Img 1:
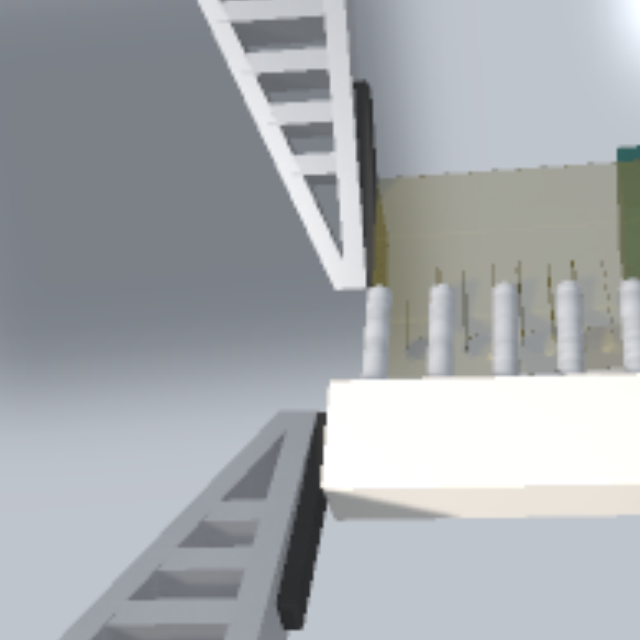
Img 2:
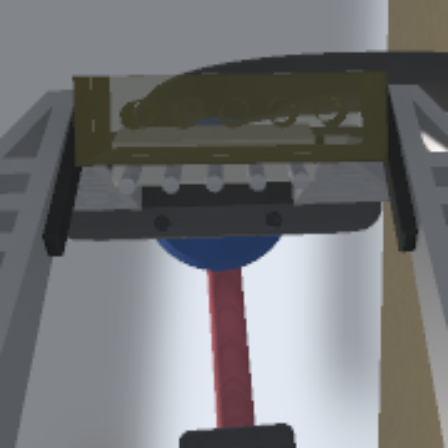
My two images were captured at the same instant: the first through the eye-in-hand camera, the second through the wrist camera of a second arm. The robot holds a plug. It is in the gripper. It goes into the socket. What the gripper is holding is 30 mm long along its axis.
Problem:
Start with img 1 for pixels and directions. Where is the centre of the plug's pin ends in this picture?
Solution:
(505, 289)
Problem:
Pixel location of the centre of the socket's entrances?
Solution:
(539, 344)
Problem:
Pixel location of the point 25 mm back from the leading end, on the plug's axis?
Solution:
(506, 465)
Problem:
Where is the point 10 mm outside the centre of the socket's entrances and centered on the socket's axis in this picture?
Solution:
(544, 400)
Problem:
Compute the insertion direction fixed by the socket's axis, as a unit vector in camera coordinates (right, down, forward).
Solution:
[-0.04, -0.80, 0.60]
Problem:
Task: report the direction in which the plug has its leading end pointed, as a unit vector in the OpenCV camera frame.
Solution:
[0.00, -0.88, 0.47]
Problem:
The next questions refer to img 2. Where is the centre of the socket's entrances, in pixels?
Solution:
(235, 109)
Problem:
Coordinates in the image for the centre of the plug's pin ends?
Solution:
(214, 184)
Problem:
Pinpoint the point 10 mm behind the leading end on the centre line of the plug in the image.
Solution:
(214, 169)
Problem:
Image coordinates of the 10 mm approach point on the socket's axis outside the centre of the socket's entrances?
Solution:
(237, 107)
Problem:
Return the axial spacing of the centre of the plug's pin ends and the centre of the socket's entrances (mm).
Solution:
3 mm
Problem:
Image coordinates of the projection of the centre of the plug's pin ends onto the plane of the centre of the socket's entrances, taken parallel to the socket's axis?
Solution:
(213, 186)
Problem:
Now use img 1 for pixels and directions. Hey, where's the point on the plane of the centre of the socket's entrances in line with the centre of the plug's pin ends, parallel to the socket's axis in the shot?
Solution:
(504, 274)
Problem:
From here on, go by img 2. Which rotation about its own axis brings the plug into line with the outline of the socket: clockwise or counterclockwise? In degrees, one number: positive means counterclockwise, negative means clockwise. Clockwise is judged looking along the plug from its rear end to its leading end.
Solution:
0
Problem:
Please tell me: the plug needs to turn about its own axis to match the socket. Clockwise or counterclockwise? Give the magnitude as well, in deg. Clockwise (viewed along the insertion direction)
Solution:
0 degrees
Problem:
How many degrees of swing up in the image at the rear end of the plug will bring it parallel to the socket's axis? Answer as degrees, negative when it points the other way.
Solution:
-9
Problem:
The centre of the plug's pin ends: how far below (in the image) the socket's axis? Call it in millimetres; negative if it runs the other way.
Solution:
14
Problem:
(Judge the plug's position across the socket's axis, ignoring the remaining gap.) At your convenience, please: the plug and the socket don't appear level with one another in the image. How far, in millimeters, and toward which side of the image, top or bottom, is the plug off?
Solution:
Toward the bottom, 14 mm
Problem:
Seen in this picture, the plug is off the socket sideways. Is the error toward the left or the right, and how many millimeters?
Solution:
Toward the left, 4 mm
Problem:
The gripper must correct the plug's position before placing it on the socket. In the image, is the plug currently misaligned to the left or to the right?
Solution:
To the left
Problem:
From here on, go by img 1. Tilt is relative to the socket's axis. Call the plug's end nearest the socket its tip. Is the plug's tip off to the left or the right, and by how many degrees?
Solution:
The right, 3°
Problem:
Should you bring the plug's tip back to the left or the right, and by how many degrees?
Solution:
The left, 3°
